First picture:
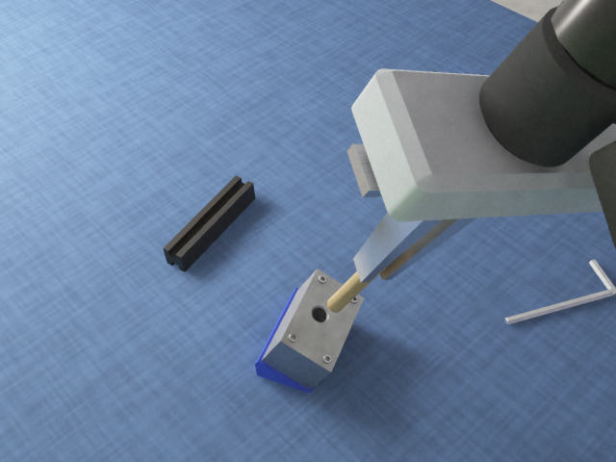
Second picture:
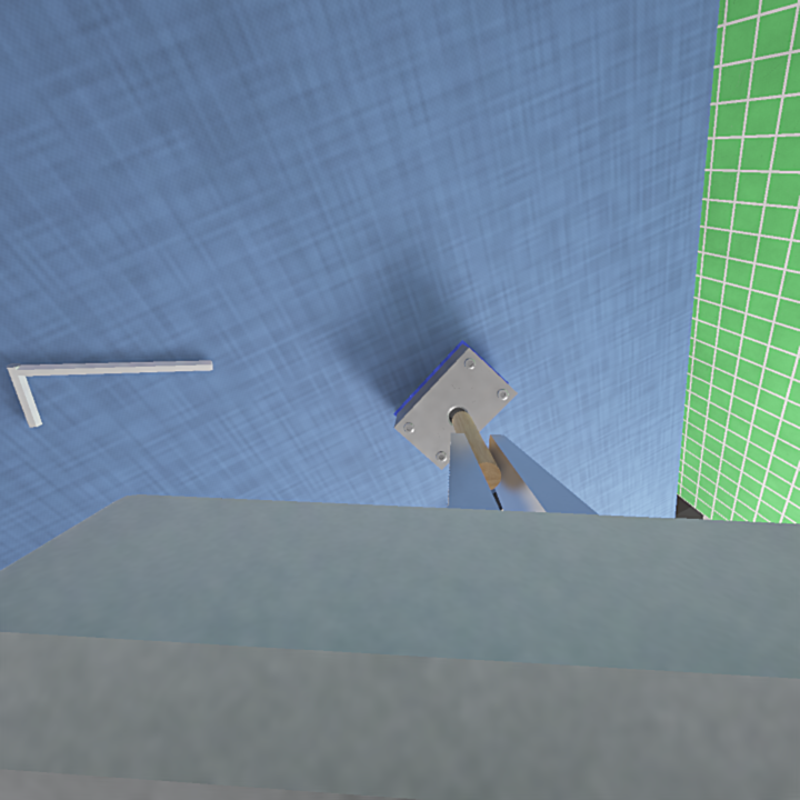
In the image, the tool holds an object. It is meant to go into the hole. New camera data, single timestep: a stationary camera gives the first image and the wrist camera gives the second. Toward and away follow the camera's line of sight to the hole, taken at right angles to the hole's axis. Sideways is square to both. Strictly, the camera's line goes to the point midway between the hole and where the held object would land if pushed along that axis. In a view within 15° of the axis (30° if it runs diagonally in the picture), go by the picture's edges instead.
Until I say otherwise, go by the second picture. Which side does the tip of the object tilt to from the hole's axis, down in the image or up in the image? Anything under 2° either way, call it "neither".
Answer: neither
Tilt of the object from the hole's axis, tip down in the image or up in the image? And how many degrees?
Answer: 0°
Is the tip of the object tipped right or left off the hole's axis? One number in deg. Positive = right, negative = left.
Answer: 0
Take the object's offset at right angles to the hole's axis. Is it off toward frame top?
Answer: Yes
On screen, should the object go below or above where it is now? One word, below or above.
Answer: below
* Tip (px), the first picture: (334, 305)
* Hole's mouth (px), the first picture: (320, 314)
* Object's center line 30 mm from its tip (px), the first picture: (357, 282)
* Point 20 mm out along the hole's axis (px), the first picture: (334, 300)
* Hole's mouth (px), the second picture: (457, 416)
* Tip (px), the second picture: (462, 420)
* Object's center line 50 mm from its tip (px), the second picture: (477, 455)
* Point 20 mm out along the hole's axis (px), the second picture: (461, 426)
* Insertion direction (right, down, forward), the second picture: [0.04, -0.19, 0.98]
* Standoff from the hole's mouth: 18.7 mm
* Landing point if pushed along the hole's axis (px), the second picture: (458, 411)
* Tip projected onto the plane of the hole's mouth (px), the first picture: (321, 318)
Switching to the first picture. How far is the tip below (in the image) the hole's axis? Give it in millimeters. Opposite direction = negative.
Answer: 2.0
